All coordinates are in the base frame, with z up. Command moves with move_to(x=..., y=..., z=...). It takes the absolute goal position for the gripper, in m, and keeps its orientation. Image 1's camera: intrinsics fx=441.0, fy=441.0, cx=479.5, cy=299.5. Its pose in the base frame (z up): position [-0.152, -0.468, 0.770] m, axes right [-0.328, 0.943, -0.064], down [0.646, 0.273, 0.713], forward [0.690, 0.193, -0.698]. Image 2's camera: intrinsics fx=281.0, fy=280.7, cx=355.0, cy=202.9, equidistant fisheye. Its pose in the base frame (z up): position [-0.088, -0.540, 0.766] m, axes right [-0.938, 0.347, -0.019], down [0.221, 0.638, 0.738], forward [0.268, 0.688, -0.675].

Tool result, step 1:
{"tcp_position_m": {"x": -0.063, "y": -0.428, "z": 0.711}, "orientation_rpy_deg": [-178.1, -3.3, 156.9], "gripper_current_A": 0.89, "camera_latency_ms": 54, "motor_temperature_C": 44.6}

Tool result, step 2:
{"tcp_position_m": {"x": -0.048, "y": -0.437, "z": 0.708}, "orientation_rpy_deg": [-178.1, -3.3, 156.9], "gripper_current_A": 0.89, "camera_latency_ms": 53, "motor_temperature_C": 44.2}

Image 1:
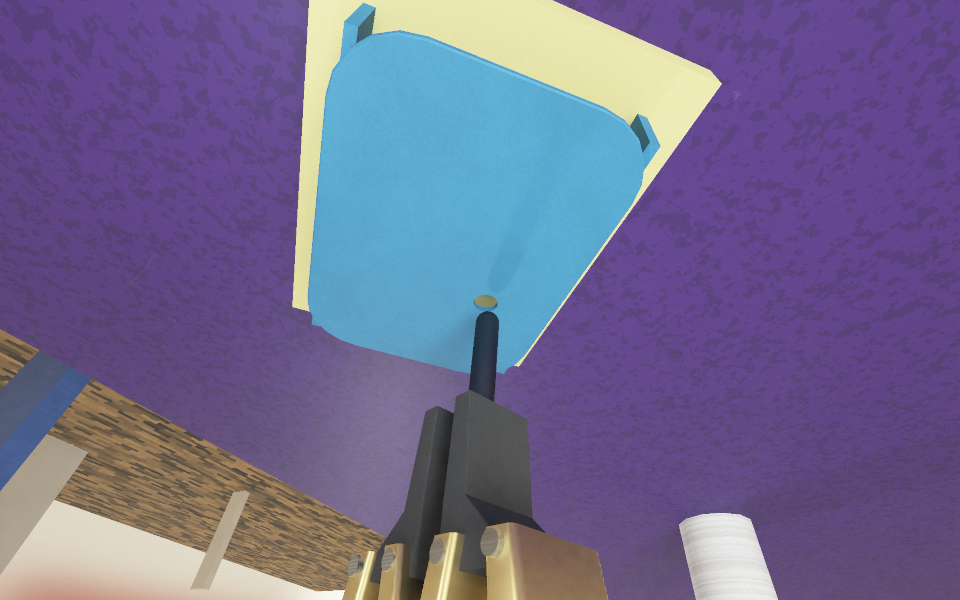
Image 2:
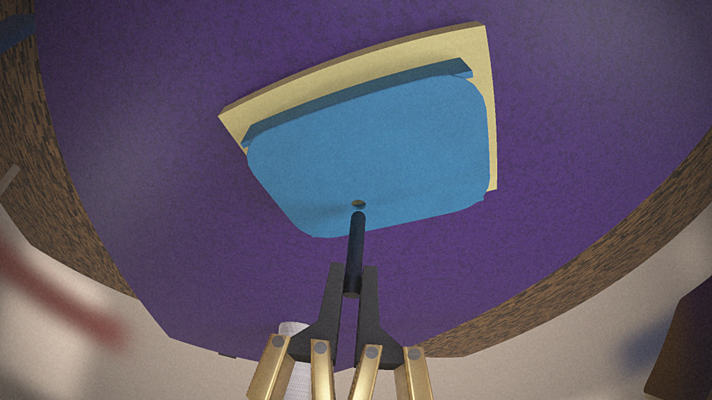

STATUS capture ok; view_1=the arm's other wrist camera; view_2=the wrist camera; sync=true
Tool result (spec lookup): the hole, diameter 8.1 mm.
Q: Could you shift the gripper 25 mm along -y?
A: move_to(x=-0.048, y=-0.462, z=0.708)
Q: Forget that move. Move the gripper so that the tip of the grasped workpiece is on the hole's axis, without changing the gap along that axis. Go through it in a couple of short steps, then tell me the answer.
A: Now at {"x": -0.048, "y": -0.437, "z": 0.708}
Move by {"x": 0.000, "y": -0.001, "z": 0.000}
x: -0.048 + 0.000 = -0.048
y: -0.437 - 0.001 = -0.438
z: 0.708 + 0.000 = 0.708
Answer: move_to(x=-0.048, y=-0.438, z=0.708)
